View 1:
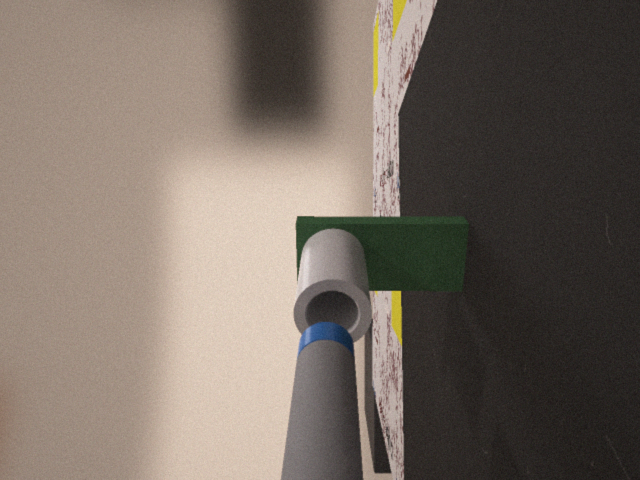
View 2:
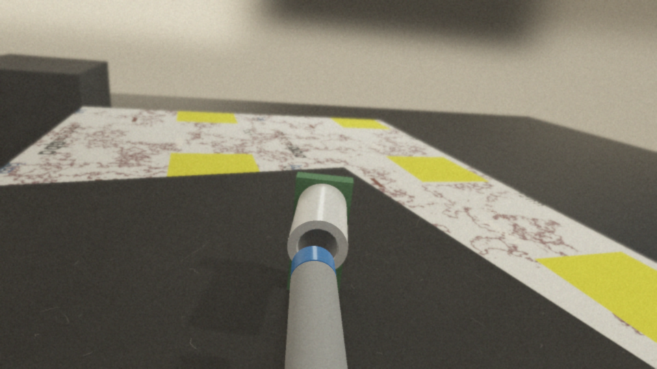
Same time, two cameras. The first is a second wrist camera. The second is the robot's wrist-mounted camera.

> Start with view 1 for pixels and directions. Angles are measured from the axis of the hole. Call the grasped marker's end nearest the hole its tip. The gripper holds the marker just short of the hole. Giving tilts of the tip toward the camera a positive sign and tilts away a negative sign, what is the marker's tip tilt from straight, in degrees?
-4°
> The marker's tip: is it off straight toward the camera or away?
Away, by 4°.
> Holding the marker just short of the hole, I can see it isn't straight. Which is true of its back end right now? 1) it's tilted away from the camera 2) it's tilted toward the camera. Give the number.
2
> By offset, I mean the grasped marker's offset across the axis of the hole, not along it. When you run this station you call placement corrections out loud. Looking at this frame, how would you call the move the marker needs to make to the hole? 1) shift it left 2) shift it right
2
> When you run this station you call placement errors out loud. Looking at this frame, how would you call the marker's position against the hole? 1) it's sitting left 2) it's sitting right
1
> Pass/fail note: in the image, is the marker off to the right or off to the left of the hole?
Off to the left
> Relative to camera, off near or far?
Far
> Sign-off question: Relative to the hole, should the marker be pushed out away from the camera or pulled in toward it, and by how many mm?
In toward the camera, 1.1 mm
